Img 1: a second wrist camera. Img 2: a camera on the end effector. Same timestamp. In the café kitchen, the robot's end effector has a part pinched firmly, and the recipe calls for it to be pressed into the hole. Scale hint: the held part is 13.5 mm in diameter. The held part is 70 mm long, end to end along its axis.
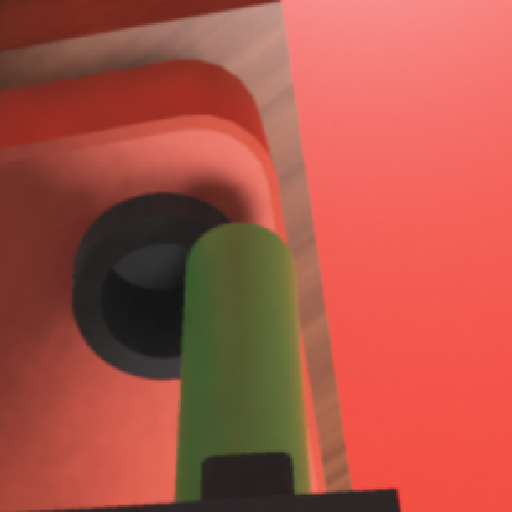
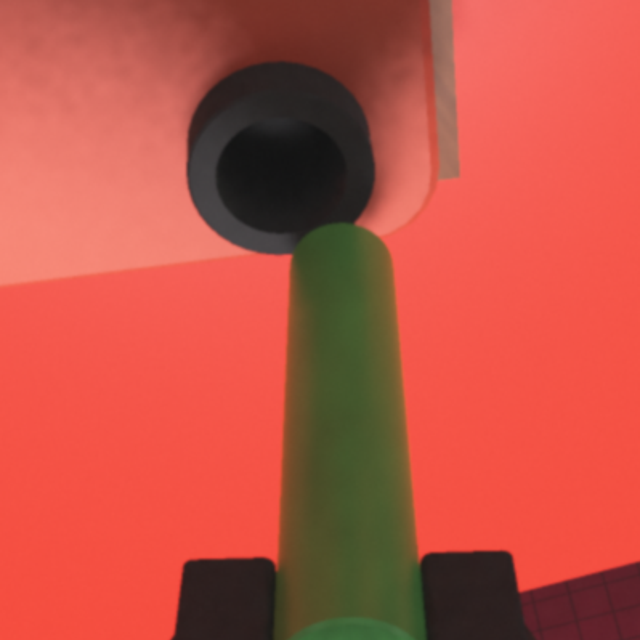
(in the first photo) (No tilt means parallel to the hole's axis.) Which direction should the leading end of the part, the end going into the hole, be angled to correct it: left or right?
left
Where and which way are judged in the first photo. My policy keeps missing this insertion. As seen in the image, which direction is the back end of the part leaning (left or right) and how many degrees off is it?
Left, 5 degrees
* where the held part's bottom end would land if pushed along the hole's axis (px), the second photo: (337, 240)
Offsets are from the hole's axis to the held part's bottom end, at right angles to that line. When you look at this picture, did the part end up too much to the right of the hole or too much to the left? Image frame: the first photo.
right
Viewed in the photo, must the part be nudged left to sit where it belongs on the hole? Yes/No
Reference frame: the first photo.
Yes
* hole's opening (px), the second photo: (281, 177)
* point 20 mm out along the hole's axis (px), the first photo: (171, 380)
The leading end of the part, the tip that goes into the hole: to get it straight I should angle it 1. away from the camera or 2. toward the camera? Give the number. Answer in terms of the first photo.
1
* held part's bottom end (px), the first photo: (240, 270)
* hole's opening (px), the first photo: (165, 302)
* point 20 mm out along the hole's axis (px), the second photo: (288, 265)
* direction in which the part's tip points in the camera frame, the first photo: [-0.02, -0.59, 0.81]
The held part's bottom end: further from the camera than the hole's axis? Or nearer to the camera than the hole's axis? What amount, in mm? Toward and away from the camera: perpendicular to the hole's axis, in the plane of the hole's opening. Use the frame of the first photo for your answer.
nearer, 7 mm
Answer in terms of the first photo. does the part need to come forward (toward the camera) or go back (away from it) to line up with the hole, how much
back, 7 mm
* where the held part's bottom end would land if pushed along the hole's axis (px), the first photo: (236, 246)
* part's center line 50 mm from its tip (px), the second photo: (347, 522)
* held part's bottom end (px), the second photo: (341, 270)
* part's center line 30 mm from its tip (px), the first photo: (242, 411)
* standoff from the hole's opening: 7 mm
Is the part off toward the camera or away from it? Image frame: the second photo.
away
